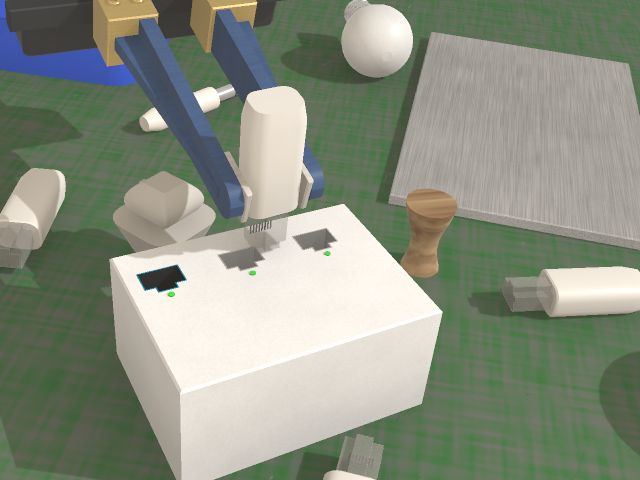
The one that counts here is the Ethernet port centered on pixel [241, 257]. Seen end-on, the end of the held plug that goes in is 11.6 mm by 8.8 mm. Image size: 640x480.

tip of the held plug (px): [264, 238]
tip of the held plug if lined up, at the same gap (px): [241, 252]

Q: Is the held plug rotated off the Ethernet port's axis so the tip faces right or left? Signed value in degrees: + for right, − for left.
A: -1
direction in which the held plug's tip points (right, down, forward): [-0.10, 0.72, 0.68]
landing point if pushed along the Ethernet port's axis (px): [264, 243]

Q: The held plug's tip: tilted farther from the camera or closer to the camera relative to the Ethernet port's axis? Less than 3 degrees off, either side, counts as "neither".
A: farther

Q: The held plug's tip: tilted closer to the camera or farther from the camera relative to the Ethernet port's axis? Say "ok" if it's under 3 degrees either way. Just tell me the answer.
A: farther
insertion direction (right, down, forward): [-0.09, 0.80, 0.60]

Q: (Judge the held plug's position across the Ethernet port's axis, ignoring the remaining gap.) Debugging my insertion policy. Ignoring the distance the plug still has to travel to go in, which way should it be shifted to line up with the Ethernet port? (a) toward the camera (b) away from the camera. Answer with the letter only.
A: a

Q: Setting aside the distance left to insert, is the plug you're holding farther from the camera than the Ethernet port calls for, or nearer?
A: Farther
